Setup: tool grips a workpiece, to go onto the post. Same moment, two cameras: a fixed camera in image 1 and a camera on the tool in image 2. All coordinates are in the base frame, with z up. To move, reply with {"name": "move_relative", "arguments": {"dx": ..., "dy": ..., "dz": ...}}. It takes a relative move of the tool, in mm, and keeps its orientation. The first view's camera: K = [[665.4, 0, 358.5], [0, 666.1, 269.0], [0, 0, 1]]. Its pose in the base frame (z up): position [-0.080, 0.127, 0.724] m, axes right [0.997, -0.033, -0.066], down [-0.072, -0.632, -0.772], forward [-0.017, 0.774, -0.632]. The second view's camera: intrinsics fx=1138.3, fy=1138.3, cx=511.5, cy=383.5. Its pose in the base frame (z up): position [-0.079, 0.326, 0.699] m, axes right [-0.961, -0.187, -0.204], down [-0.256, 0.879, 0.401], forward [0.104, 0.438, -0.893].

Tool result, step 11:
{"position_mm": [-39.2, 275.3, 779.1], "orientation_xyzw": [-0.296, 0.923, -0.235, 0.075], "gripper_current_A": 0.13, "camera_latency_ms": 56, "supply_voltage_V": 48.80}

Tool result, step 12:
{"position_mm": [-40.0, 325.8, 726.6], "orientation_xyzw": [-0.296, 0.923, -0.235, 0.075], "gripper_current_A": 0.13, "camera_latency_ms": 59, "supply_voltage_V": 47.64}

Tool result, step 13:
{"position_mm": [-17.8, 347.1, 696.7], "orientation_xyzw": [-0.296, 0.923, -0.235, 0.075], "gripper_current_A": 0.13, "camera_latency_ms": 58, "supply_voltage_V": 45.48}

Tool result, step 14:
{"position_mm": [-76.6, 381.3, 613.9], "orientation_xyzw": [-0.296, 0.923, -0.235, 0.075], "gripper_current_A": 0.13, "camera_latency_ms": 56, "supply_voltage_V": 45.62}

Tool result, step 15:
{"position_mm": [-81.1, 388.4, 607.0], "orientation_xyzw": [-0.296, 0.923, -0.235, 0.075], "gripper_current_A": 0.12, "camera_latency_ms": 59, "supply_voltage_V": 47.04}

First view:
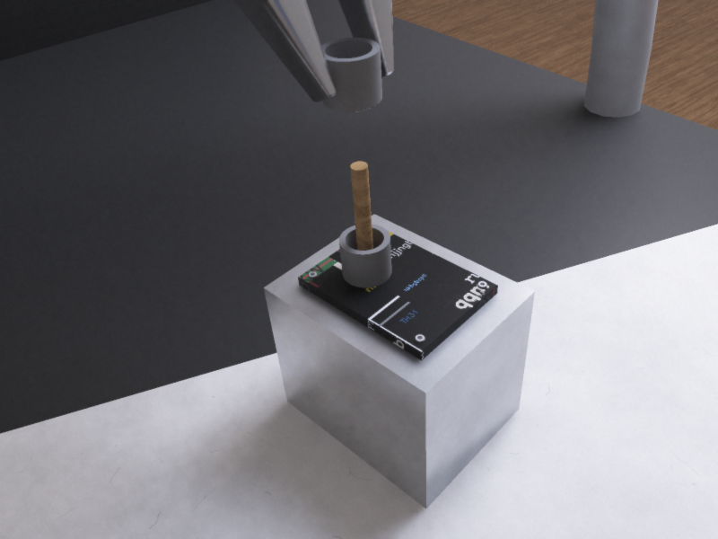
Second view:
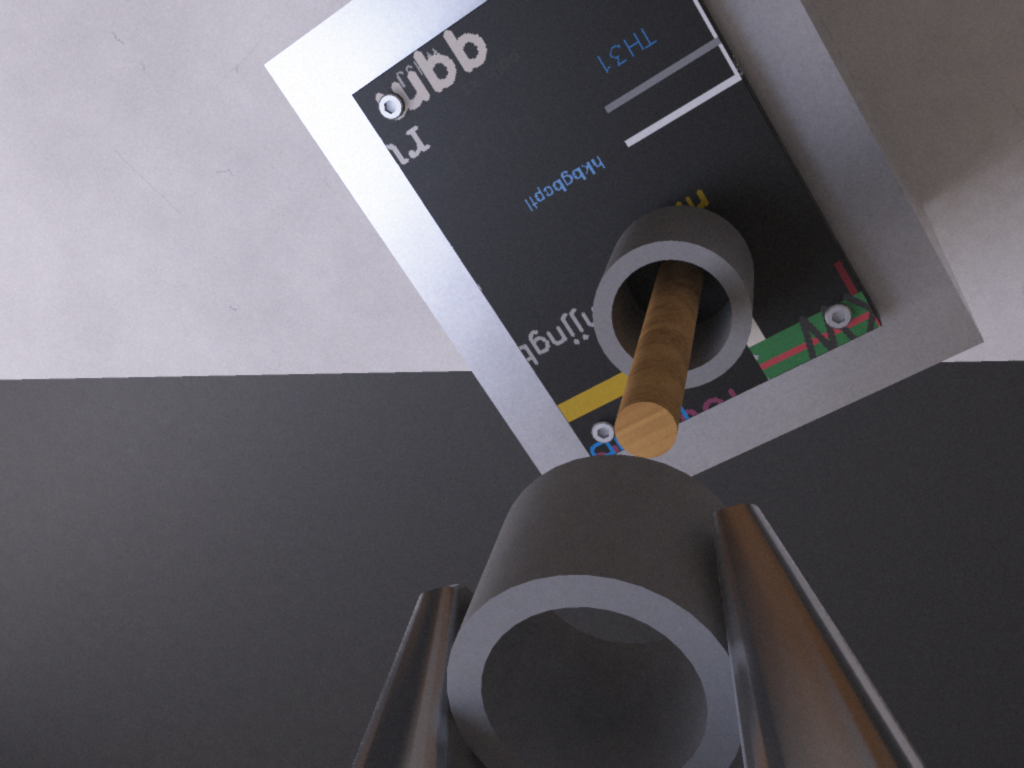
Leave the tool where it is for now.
{"name": "move_relative", "arguments": {"dx": 0.0, "dy": 0.0, "dz": 0.0}}

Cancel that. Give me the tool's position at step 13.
[-17.8, 347.1, 696.7]
